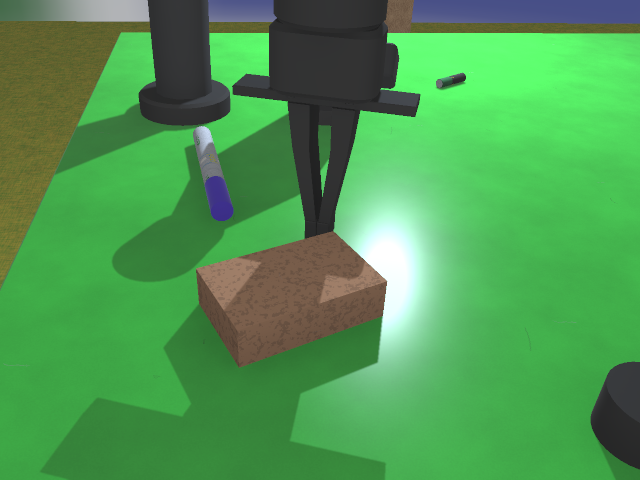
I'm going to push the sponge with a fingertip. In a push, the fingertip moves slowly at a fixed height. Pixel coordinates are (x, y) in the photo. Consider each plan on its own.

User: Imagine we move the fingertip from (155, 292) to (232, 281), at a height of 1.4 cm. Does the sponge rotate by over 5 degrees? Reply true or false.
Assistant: true

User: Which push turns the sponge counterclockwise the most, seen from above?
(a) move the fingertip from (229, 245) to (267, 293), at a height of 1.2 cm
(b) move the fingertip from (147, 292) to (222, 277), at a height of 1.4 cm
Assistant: (a)

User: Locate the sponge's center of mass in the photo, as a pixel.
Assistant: (290, 292)

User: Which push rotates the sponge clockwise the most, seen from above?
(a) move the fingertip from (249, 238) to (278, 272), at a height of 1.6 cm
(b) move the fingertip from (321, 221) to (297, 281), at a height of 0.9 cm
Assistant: (b)

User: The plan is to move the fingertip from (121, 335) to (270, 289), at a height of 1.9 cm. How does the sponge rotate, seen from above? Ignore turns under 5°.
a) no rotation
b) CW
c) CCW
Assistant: a

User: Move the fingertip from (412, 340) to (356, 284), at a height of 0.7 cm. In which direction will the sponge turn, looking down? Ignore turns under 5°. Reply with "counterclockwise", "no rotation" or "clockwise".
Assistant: counterclockwise
